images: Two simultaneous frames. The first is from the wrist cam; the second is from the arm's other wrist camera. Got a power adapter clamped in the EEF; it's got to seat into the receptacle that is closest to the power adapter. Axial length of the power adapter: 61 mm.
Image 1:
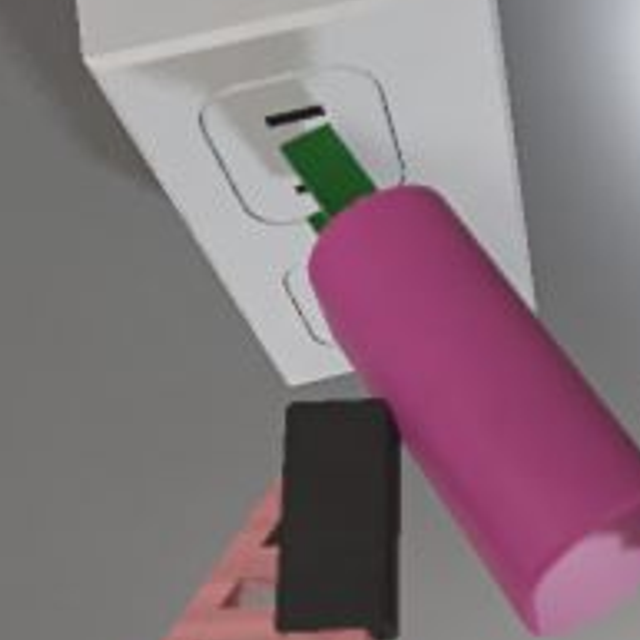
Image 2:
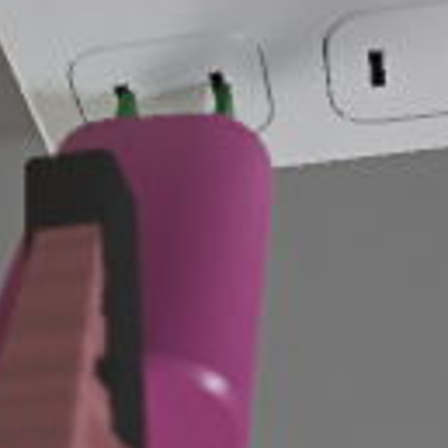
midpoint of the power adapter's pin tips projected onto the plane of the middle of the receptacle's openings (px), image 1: [313, 157]
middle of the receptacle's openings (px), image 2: [172, 96]

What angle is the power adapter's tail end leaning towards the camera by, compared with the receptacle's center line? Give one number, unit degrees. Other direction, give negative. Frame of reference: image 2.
18

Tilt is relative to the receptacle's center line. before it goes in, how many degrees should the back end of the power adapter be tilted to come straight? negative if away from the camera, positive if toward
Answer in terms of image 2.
-18°
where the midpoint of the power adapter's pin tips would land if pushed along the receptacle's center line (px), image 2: [180, 94]
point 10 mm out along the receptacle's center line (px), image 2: [171, 153]
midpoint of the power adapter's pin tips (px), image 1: [316, 173]
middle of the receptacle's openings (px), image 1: [309, 151]
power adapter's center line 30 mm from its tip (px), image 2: [147, 239]
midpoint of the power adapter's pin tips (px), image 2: [180, 107]
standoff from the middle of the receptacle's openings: 2 mm
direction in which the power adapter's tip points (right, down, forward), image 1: [-0.56, -0.73, 0.39]
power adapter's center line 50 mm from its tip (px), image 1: [545, 490]

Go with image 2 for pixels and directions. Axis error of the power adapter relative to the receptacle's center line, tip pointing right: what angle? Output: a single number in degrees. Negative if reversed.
6

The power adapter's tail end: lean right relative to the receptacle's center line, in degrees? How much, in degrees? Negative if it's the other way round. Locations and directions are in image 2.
-6

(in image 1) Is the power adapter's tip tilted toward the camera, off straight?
No.

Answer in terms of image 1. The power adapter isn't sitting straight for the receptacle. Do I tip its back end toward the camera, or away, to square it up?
Away
